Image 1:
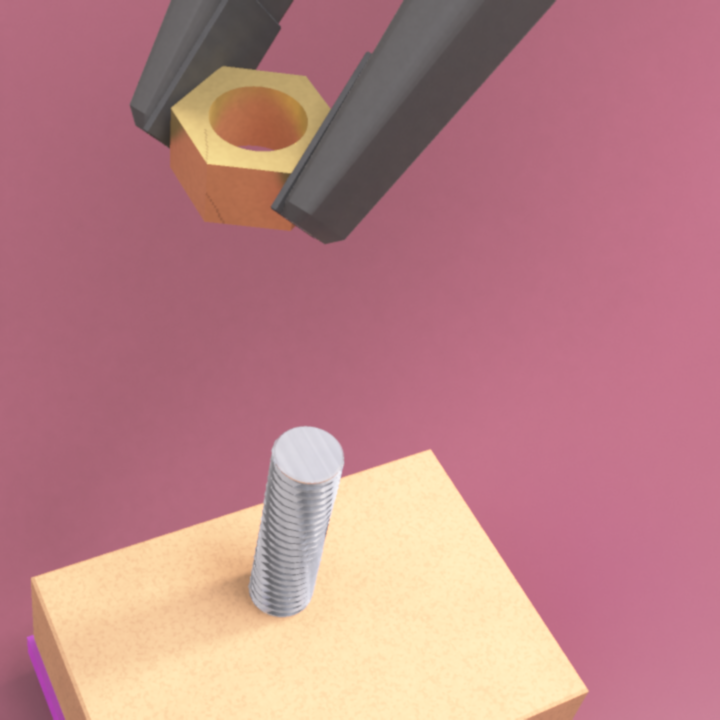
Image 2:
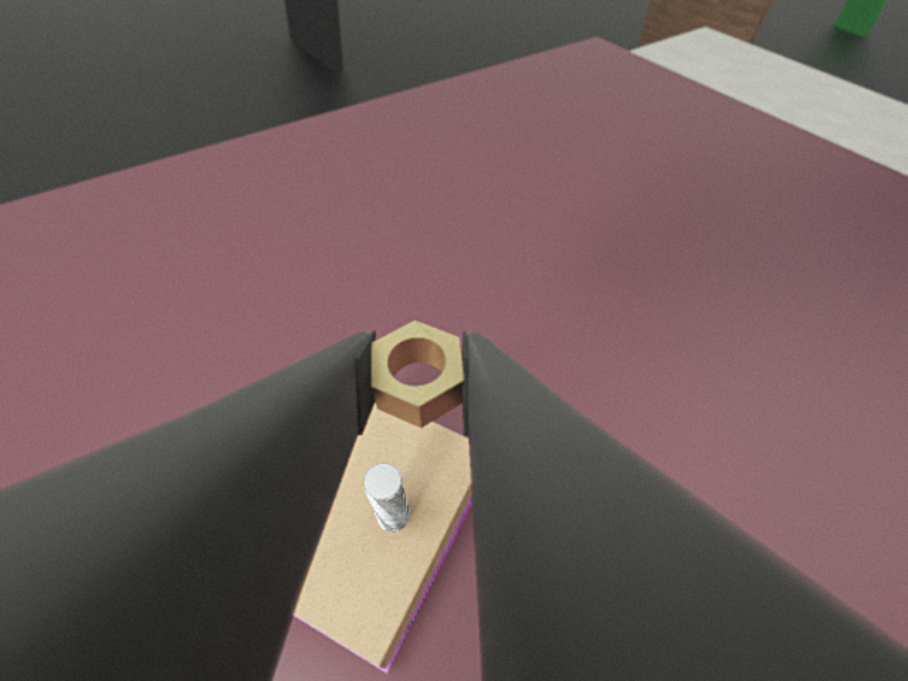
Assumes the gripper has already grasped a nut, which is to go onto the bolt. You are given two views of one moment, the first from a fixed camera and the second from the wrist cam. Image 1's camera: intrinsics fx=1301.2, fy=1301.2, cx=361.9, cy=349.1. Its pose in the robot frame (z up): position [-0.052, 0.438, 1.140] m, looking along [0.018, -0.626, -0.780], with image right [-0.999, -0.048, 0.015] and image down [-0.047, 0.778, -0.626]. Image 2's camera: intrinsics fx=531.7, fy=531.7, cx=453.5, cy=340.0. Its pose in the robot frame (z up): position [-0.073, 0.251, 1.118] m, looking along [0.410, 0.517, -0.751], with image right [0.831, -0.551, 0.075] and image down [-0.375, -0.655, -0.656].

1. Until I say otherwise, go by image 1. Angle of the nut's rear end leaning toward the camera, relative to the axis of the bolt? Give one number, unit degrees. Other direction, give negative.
3
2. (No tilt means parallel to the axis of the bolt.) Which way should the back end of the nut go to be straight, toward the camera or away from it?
Away from the camera, by 3°.
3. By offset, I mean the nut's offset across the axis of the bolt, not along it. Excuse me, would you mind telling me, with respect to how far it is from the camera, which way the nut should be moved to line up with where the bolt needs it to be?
Nearer the camera
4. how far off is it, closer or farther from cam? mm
farther, 2.8 mm
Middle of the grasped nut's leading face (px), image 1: (253, 177)
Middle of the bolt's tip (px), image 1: (308, 452)
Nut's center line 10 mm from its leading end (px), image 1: (258, 119)
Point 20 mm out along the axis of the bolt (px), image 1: (325, 370)
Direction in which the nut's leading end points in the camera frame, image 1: [-0.13, 0.64, 0.76]
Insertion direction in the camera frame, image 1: [-0.16, 0.67, 0.72]
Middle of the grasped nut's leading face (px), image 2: (419, 385)
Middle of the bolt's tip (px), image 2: (382, 480)
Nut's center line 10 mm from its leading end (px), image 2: (416, 361)
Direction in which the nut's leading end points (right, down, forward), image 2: [0.00, 0.59, 0.81]
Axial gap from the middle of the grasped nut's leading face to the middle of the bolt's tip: 0.0523 m
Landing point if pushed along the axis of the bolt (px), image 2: (427, 464)
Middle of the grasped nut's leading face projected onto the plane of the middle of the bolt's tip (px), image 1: (222, 425)
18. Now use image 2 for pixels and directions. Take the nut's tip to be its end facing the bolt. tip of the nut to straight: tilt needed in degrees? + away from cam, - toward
+3°
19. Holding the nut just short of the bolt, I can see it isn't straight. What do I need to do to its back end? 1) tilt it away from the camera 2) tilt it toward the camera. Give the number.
2
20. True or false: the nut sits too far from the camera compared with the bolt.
True
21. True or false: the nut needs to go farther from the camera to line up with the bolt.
False
